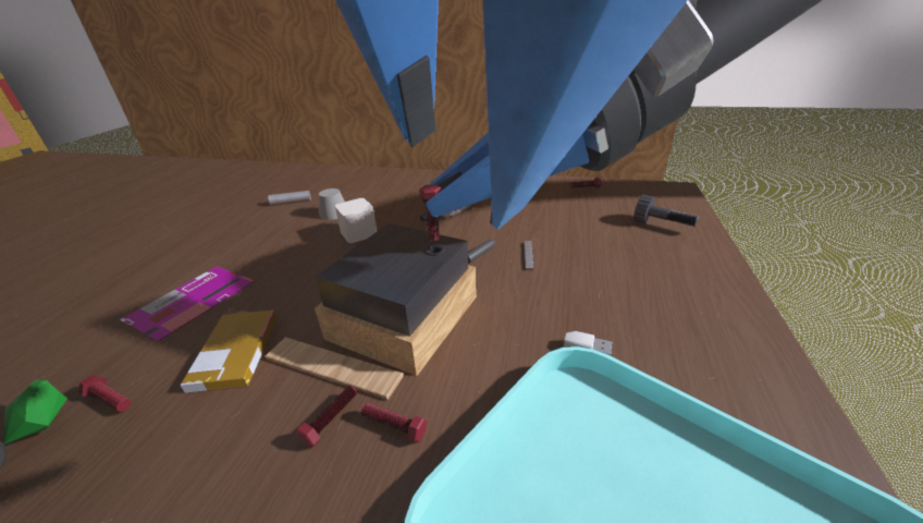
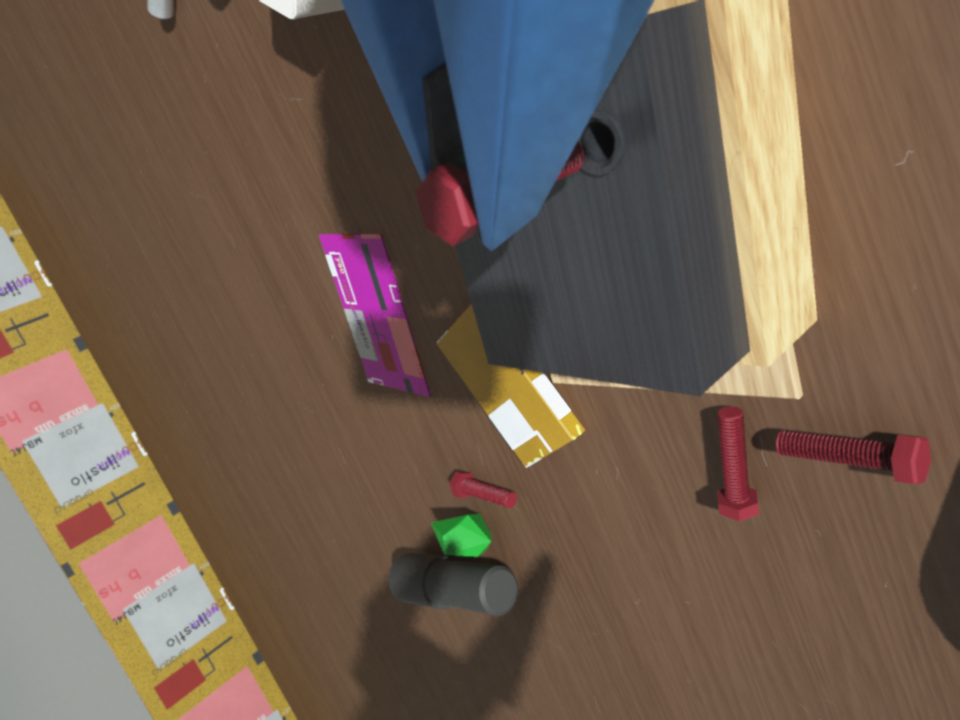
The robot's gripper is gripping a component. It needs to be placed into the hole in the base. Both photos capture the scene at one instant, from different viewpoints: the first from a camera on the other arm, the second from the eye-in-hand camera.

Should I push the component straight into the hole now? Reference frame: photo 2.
Yes. It's lined up and straight, so push it straight in.
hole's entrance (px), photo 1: (434, 249)
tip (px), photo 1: (434, 238)
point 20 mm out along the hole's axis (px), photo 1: (432, 224)
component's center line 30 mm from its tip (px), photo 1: (430, 199)
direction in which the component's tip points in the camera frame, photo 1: [0.04, 0.84, 0.54]
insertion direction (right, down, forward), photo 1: [0.04, 0.84, 0.54]
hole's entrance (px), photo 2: (594, 143)
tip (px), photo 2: (570, 153)
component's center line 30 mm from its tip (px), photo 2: (471, 195)
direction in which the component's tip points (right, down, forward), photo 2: [0.69, -0.43, 0.58]
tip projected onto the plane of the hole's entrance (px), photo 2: (594, 143)
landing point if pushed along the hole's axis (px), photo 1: (435, 249)
